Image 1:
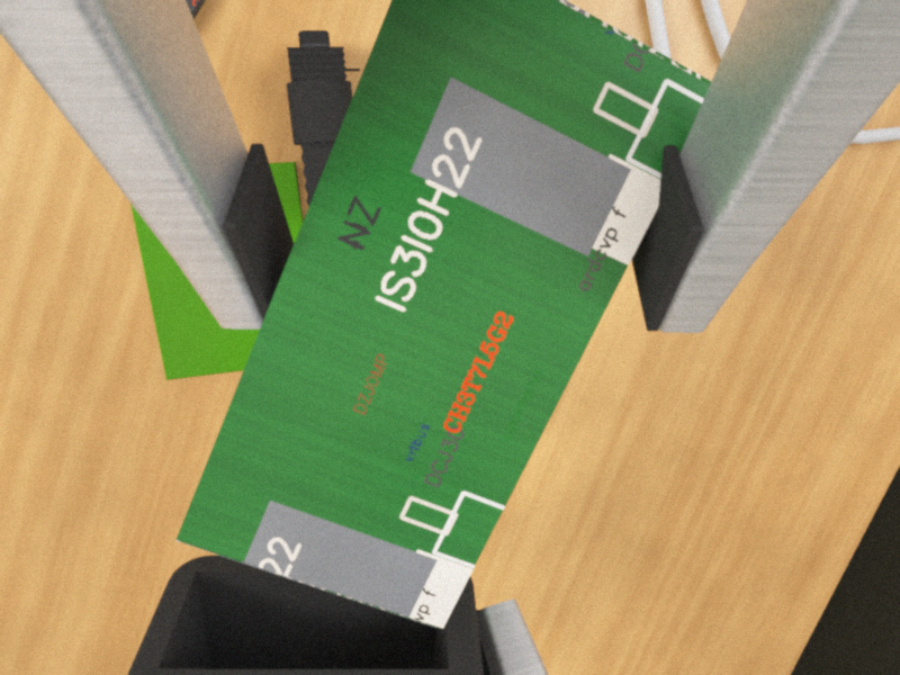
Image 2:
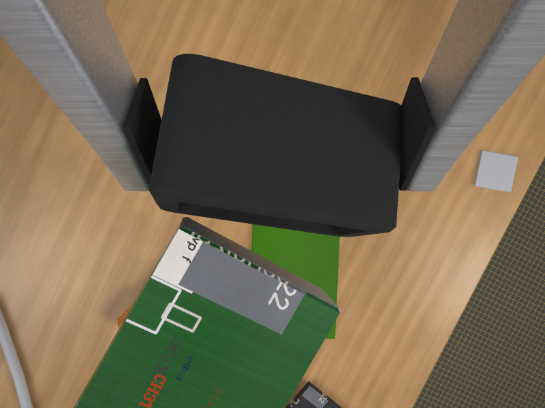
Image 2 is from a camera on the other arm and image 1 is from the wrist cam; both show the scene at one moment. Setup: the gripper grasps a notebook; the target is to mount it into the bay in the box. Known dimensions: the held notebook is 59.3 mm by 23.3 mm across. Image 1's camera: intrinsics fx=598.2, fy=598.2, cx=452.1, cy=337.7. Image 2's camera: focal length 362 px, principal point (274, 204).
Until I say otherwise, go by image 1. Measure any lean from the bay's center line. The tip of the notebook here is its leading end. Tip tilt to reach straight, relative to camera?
11° away from the camera.

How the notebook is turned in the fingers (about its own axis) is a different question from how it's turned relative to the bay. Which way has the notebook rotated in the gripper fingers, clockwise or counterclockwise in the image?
Counterclockwise

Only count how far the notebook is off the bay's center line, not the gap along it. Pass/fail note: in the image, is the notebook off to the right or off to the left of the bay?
Off to the right

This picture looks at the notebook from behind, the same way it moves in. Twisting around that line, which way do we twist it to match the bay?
Counterclockwise.

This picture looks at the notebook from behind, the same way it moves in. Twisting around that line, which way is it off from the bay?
Clockwise.

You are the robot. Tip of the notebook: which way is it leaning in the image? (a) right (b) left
b

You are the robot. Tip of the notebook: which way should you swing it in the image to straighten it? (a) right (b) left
a

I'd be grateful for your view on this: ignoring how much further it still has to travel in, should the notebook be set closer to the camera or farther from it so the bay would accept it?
closer
